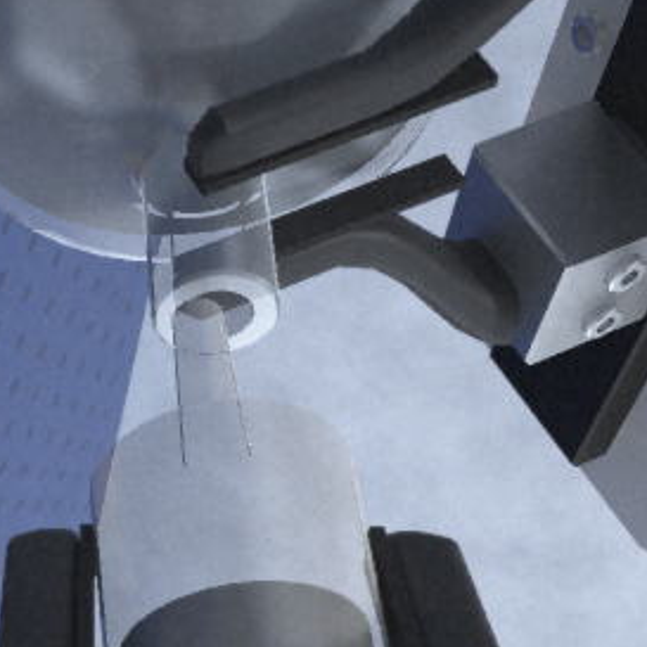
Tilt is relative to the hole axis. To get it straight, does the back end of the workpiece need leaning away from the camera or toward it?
Away from the camera
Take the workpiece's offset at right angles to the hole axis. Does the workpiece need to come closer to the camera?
No.
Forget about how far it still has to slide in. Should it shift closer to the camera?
No
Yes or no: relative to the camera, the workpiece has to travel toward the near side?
No
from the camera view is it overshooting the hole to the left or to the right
to the left
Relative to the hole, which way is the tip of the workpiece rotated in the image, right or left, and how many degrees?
Left, 1.9 degrees
